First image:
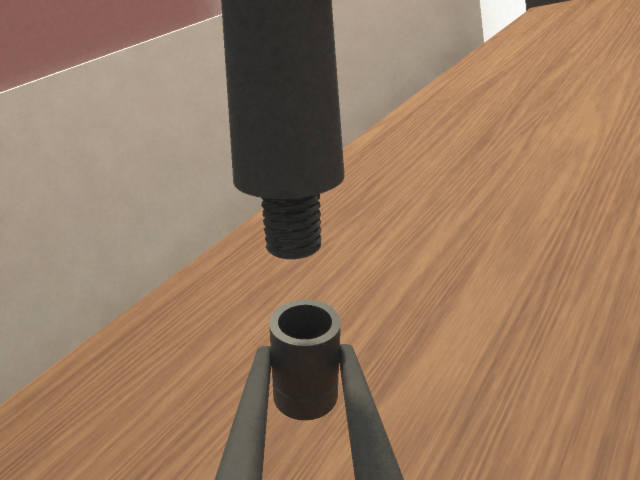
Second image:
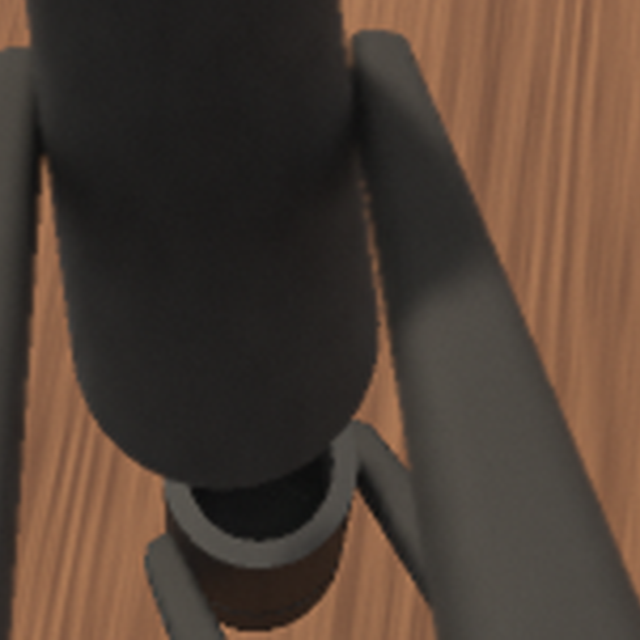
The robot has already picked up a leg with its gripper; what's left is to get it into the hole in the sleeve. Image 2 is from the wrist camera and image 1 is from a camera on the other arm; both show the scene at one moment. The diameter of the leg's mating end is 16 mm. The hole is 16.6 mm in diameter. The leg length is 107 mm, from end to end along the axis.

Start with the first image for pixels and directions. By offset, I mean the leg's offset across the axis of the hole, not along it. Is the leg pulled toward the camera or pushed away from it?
pushed

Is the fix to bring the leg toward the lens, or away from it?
Toward the lens, 1.0 mm.

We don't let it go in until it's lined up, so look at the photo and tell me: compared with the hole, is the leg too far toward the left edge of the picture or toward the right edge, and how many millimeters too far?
Toward the left edge, 2.9 mm

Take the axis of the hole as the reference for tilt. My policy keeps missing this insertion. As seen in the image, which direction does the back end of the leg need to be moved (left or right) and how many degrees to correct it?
Right, 3 degrees

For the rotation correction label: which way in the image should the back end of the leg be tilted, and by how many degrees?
Right, 3°

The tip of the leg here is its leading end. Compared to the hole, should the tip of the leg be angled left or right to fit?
Left.
